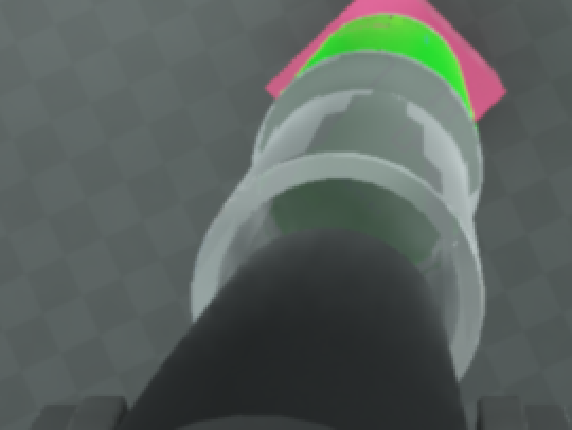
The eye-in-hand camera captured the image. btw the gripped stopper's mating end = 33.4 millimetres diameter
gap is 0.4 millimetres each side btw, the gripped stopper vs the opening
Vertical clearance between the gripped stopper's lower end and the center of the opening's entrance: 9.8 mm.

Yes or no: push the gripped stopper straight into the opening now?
Yes. It's lined up and straight, so push it straight in.
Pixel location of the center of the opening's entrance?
(337, 300)
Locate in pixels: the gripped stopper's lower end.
(326, 348)
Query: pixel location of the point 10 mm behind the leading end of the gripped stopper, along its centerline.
(313, 408)
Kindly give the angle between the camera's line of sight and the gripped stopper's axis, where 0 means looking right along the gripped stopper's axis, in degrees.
33.7 degrees
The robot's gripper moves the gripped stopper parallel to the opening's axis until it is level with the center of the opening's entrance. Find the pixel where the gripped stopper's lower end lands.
(337, 302)
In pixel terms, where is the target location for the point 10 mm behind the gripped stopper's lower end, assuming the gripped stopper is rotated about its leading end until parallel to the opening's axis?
(313, 408)
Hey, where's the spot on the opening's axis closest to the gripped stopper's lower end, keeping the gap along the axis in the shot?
(326, 346)
